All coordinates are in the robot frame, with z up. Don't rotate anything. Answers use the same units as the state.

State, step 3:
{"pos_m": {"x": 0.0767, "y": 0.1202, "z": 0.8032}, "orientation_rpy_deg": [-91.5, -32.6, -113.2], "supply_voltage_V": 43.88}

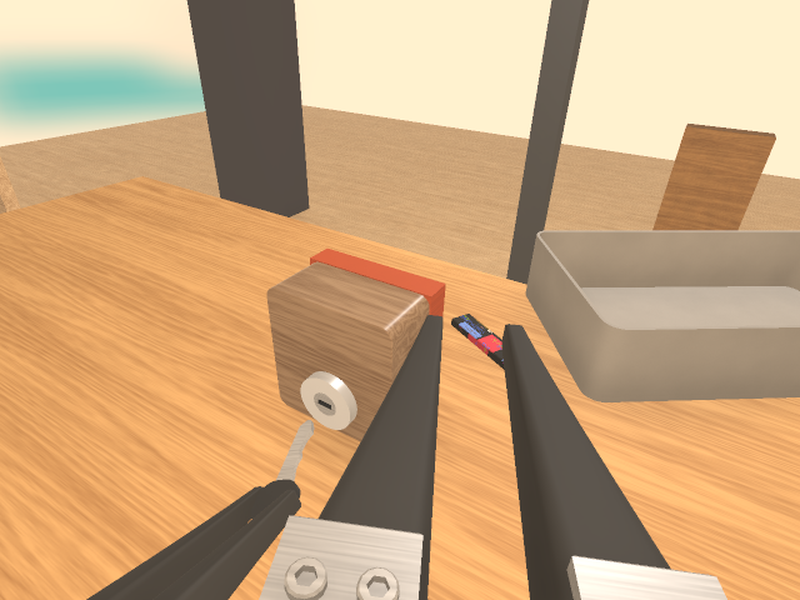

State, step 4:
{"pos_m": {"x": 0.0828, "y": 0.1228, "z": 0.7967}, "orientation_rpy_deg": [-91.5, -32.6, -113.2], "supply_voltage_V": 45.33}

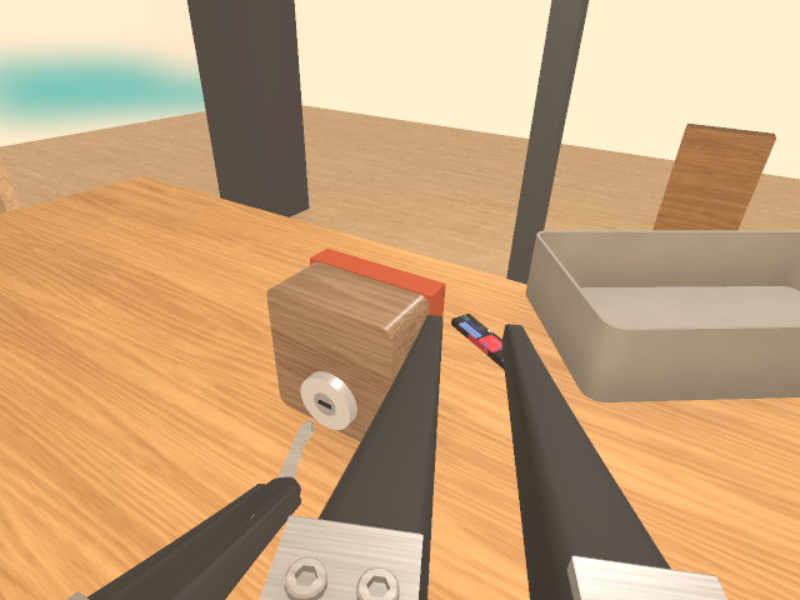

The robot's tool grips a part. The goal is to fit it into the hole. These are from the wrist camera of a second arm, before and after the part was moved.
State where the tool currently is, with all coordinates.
{"x": 0.0828, "y": 0.1228, "z": 0.7967}
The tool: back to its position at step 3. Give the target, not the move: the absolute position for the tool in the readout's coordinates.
{"x": 0.0767, "y": 0.1202, "z": 0.8032}
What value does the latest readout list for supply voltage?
45.33 V
